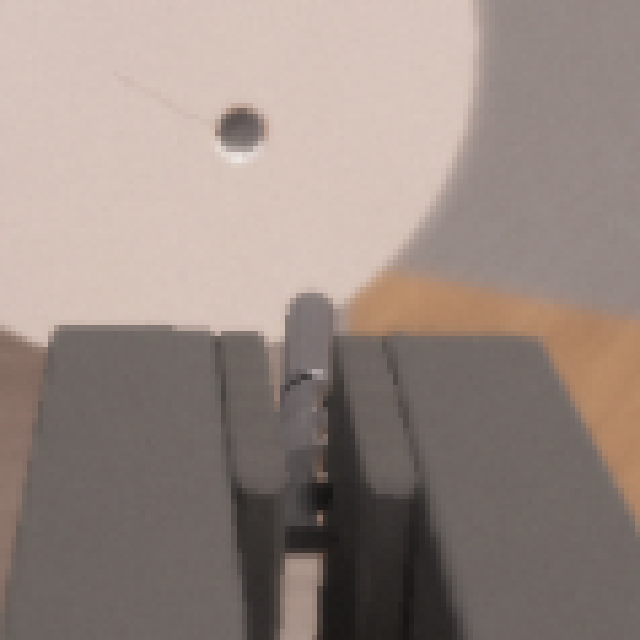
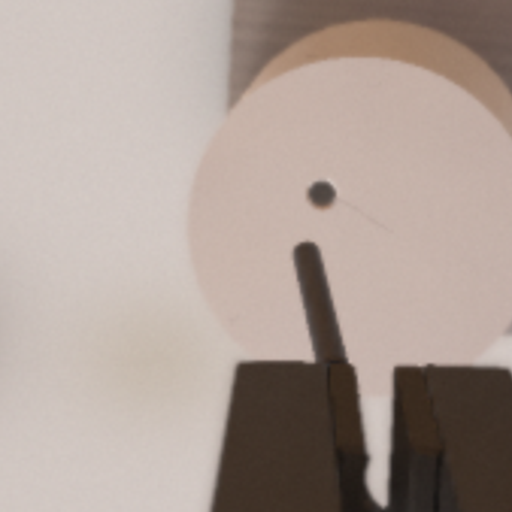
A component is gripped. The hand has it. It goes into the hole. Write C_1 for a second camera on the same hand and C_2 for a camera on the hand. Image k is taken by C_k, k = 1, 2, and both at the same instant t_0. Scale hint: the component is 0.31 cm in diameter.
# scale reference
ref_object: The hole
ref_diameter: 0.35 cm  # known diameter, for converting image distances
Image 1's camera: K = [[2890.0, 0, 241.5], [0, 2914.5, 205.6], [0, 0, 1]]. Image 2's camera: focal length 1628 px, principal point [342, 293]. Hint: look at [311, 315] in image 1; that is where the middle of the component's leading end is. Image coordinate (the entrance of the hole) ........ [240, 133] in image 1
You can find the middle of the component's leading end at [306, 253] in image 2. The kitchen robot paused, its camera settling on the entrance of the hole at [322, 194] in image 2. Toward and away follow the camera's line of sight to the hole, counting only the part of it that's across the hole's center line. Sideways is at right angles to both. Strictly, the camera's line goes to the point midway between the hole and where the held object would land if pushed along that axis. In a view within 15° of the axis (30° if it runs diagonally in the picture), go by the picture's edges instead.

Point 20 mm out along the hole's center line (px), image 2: [305, 236]
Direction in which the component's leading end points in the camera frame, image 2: [-0.13, -0.48, 0.87]
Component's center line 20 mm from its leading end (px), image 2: [327, 345]

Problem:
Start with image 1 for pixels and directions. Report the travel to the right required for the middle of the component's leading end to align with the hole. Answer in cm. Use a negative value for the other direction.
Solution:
0.22

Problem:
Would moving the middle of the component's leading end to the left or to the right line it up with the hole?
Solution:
Right

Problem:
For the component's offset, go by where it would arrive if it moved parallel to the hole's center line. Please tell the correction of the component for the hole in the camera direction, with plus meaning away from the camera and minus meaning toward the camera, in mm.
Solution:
-0.7 mm

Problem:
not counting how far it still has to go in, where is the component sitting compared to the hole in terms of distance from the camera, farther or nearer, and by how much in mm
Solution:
farther, 0.7 mm
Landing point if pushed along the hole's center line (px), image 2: [334, 181]

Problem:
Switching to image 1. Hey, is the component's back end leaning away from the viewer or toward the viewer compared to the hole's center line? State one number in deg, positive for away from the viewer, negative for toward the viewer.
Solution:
-16
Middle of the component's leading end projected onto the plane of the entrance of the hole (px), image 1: [220, 157]

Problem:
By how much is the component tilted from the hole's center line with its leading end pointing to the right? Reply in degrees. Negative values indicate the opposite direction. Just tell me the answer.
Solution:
5
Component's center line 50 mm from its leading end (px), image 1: [303, 510]
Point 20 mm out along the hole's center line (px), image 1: [295, 222]
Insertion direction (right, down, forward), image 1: [-0.18, -0.32, 0.93]
